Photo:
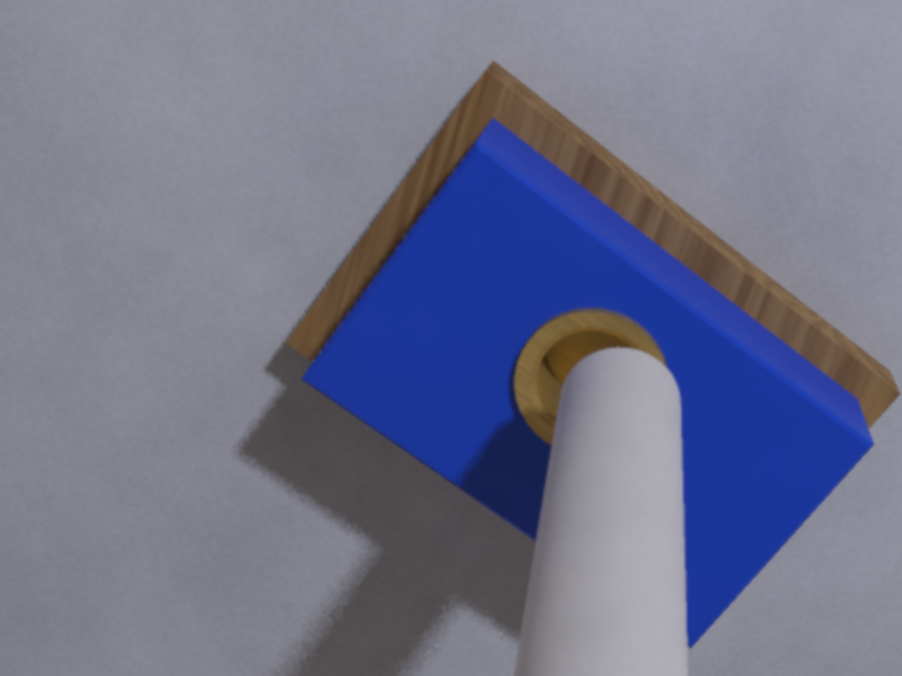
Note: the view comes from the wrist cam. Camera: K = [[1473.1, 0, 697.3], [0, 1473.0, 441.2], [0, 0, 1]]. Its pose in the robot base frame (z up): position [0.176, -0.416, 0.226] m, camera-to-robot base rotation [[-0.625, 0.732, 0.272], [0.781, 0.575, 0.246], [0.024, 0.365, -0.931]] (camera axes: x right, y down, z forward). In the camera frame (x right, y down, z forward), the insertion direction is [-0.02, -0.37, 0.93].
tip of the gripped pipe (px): (620, 403)
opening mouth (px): (591, 385)
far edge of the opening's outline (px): (586, 436)
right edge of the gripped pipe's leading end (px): (680, 410)
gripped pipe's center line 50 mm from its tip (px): (605, 610)
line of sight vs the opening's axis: 19 deg
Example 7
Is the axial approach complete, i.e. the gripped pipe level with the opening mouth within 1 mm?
no
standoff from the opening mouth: 19.1 mm
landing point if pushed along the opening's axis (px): (623, 356)
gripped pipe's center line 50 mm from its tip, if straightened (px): (606, 585)
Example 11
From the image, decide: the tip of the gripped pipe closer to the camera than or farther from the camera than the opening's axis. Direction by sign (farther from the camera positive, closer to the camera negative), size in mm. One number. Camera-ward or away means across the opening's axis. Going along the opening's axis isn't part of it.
-4.7
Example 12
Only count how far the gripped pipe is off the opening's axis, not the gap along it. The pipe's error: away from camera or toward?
Toward the camera.
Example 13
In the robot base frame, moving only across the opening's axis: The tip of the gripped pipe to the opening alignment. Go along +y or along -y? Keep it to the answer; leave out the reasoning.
-y
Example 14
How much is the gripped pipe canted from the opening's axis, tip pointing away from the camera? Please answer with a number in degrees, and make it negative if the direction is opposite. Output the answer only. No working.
-3
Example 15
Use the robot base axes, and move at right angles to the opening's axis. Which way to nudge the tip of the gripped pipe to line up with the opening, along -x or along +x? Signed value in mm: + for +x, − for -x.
6.1
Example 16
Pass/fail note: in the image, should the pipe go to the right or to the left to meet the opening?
To the left
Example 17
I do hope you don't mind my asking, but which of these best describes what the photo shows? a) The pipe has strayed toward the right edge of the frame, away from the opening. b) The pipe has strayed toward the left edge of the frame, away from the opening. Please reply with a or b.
a
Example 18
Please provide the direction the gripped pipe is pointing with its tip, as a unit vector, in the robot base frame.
[-0.04, -0.03, -1.00]
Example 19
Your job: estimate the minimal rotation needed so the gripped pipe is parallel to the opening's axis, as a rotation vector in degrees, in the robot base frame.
[2, -3, 0]
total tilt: 3 deg
